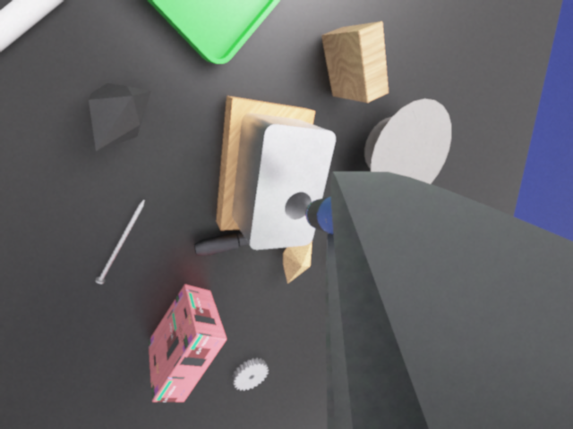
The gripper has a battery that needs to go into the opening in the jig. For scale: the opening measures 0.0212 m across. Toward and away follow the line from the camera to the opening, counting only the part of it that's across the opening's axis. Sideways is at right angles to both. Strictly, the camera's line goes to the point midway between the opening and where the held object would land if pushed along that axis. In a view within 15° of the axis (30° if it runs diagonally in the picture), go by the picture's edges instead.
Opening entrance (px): [298, 206]
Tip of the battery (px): [320, 214]
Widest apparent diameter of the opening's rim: 31 px
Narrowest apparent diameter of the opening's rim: 24 px
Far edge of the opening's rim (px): [307, 213]
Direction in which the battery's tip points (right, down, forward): [-0.11, -0.01, 0.99]
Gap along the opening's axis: 31.7 mm
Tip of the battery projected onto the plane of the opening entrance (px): [296, 194]
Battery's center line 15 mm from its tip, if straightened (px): [334, 225]

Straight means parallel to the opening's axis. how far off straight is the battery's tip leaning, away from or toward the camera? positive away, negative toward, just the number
+32°

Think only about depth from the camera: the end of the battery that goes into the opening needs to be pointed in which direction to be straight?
Toward the camera

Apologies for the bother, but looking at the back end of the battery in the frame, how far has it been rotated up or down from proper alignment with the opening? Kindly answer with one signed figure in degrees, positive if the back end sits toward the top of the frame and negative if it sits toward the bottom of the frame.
+6°

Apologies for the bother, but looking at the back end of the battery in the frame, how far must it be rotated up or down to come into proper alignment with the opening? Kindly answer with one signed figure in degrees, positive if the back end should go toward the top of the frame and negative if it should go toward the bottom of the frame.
-6°

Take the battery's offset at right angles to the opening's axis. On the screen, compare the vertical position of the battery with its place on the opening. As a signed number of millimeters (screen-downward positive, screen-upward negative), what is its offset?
-5.1 mm

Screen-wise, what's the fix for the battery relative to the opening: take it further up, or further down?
Take it further down on the screen.

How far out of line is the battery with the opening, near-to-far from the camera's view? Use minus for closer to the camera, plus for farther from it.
-7.6 mm
